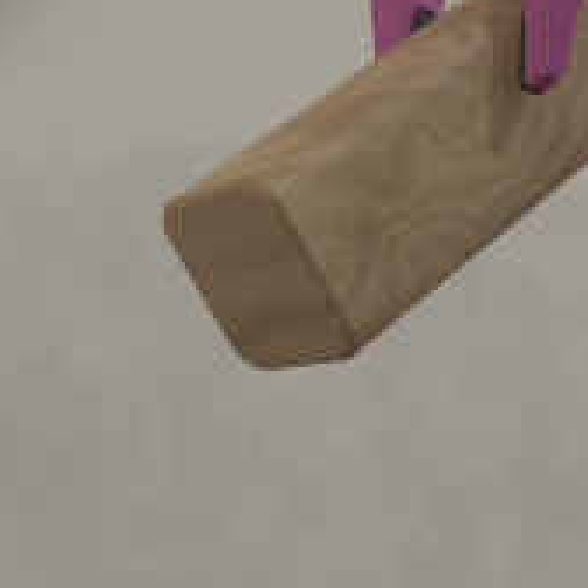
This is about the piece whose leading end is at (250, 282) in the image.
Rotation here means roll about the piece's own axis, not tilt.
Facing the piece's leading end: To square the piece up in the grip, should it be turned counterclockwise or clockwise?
Counterclockwise
